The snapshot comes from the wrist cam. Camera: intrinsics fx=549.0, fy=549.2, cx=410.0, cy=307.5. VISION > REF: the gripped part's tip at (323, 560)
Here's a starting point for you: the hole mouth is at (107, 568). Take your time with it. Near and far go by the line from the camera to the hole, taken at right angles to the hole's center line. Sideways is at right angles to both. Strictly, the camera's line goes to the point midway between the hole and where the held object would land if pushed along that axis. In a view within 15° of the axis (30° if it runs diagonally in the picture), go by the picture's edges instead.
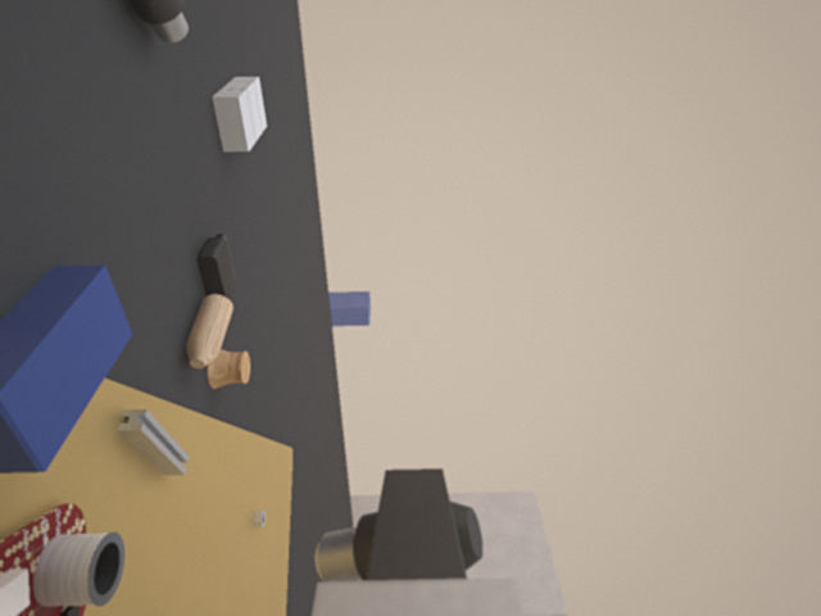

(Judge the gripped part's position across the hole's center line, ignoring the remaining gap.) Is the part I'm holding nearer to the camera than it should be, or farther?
It's nearer than it should be.

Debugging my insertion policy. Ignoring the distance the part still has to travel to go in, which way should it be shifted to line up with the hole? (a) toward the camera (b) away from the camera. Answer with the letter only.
b

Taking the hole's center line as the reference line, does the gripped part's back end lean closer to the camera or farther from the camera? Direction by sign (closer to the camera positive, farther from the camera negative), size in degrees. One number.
21

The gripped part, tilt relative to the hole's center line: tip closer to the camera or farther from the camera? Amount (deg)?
farther, 21°
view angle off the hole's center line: 63°
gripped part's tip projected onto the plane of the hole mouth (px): (84, 566)
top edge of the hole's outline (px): (112, 541)
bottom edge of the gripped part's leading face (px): (324, 579)
